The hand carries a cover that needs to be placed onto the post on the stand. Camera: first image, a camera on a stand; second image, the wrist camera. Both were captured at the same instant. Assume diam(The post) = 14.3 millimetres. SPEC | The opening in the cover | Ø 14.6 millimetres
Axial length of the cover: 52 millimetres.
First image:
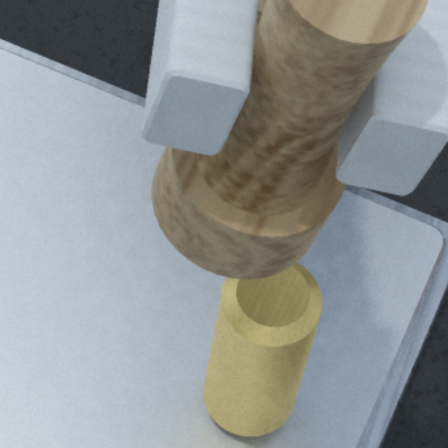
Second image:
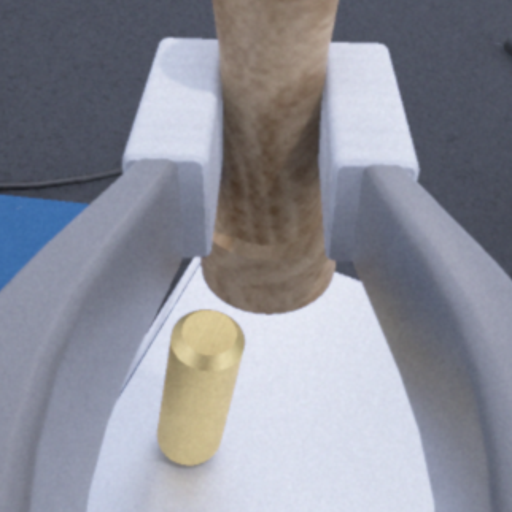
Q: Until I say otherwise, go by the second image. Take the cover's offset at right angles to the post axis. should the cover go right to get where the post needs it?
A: no
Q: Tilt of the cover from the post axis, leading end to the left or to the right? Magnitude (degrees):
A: Right, 9°
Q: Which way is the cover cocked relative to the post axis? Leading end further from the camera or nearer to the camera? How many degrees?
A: Further, 1°
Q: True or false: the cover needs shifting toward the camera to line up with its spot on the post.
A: False
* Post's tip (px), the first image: (273, 293)
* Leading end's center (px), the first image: (236, 201)
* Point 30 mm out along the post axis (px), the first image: (298, 187)
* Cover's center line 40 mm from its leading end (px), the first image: (322, 36)
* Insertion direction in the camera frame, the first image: [-0.07, 0.47, 0.88]
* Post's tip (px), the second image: (209, 332)
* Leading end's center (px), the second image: (267, 263)
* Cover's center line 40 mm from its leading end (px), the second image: (273, 54)
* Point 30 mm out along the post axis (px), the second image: (232, 215)
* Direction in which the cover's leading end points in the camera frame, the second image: [-0.02, 0.81, 0.59]
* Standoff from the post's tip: 22 mm
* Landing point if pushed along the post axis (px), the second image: (247, 343)
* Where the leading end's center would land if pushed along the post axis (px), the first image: (222, 277)
